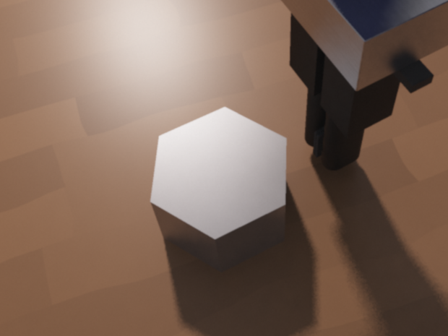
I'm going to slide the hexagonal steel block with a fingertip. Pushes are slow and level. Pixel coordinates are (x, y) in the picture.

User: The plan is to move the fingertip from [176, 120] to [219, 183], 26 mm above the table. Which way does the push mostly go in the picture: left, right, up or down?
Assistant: down

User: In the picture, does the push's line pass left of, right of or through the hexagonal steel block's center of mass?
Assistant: Through it

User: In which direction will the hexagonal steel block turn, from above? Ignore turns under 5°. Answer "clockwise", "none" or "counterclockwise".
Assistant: none
